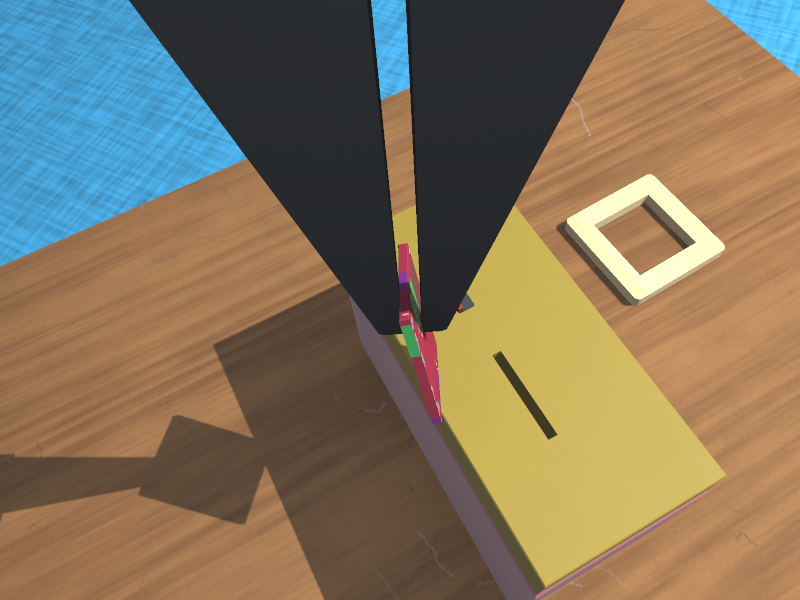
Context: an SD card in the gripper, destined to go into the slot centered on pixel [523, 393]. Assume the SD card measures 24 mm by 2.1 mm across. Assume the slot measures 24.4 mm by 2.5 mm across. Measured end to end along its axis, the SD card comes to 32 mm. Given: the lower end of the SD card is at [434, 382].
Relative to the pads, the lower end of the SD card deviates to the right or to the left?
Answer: right
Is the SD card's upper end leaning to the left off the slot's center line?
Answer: yes
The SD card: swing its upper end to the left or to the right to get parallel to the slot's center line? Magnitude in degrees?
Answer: right, 13.5 deg
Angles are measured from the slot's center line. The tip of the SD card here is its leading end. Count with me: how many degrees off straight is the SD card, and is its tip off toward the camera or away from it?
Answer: 17.5 degrees, toward the camera.
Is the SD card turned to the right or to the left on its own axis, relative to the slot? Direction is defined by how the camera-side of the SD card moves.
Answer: left
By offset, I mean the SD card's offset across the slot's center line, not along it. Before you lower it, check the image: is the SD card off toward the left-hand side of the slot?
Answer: Yes
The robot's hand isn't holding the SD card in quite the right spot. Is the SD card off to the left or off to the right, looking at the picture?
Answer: It's off to the left.
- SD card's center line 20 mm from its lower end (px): [416, 321]
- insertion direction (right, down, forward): [0.06, 0.49, 0.87]
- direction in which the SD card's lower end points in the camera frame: [0.23, 0.73, 0.64]
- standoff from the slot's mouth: 7 mm
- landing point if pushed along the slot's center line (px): [435, 393]
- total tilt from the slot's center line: 21.9 deg
